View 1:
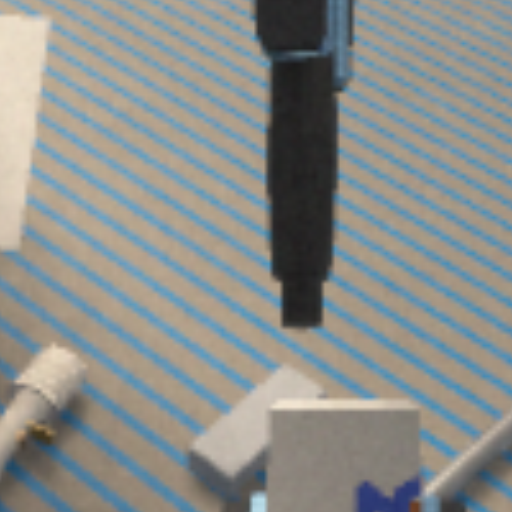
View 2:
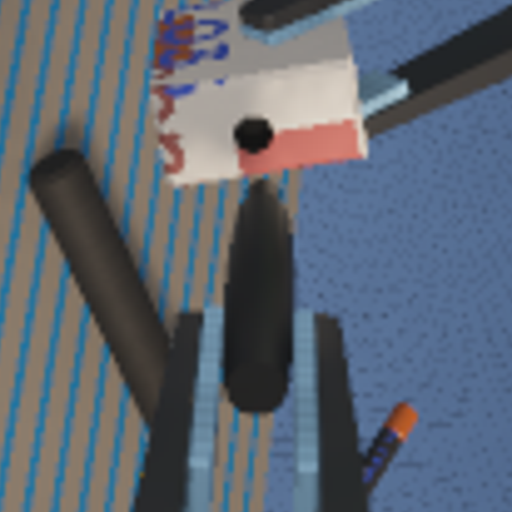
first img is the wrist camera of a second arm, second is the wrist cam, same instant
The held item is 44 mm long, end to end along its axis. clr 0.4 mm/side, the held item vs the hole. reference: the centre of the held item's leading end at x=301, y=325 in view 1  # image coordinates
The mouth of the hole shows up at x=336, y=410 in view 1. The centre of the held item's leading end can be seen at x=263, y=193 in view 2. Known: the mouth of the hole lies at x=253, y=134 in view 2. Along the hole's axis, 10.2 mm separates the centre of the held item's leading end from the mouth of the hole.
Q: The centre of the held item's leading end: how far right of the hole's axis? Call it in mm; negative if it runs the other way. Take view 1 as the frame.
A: -4.5
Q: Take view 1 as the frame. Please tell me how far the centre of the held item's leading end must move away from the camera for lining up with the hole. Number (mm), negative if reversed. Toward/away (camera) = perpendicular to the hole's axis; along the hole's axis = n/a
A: 0.4
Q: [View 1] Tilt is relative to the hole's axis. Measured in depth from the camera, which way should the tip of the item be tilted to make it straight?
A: Away from the camera
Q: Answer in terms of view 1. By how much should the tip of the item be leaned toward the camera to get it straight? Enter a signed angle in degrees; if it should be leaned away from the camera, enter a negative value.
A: -3°
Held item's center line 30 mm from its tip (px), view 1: x=302, y=100
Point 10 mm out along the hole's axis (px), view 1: x=337, y=328
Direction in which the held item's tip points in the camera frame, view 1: [0.01, 0.93, -0.37]
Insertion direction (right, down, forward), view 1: [0.00, 0.95, -0.32]
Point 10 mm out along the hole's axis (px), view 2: x=255, y=165
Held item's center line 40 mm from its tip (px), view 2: x=257, y=368
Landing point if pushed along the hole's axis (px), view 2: x=261, y=160
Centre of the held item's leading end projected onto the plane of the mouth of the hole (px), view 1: x=299, y=409
